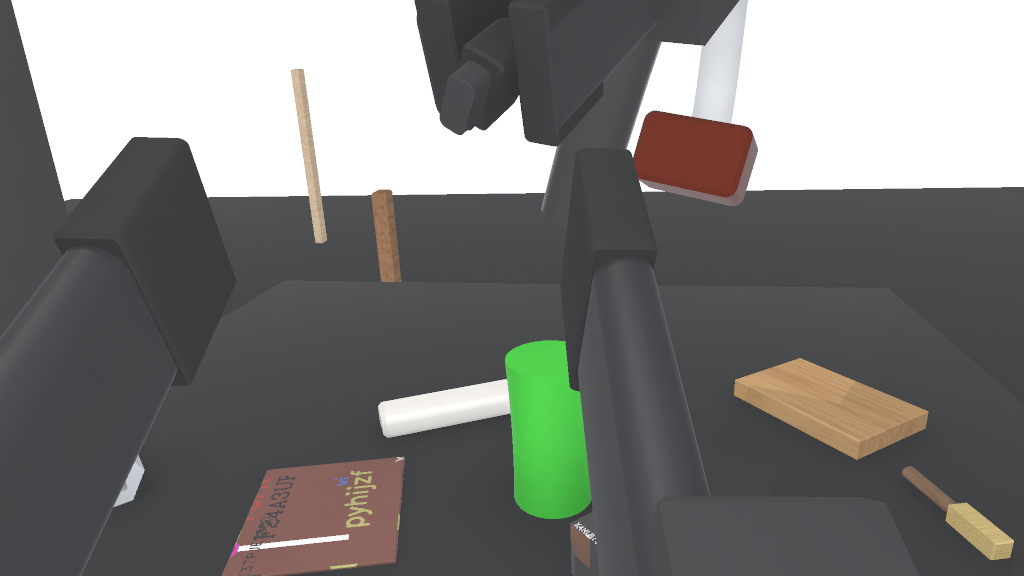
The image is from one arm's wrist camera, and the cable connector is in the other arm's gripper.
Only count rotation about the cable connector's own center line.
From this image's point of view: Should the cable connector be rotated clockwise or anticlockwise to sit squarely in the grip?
anticlockwise
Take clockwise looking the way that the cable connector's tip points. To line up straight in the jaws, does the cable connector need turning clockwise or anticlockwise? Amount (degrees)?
clockwise, 26°
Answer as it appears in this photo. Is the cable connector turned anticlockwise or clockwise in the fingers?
clockwise
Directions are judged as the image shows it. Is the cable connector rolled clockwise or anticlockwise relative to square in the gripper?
clockwise
